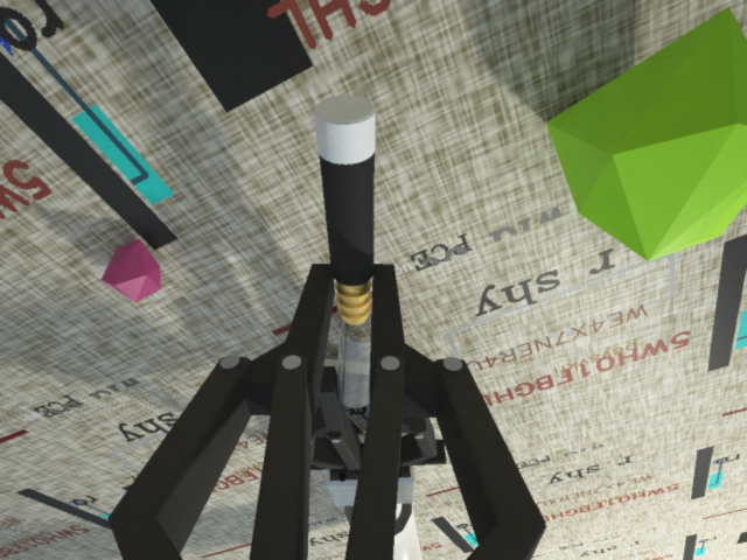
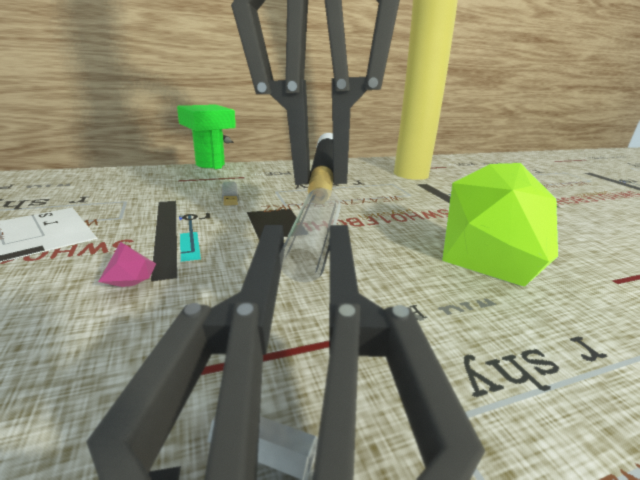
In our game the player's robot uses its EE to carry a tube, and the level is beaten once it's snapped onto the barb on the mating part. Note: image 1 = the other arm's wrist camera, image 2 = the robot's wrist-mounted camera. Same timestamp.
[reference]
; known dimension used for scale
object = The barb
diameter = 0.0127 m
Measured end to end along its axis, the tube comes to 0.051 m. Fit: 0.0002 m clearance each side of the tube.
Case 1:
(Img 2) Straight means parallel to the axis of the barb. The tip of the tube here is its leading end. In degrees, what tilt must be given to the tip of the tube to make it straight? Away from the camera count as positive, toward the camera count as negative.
-2°
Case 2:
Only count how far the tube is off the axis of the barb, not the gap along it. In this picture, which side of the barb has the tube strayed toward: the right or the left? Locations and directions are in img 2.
It has strayed toward the right.
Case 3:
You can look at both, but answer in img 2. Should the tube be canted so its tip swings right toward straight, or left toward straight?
Left
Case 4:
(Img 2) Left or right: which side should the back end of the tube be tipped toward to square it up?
Right
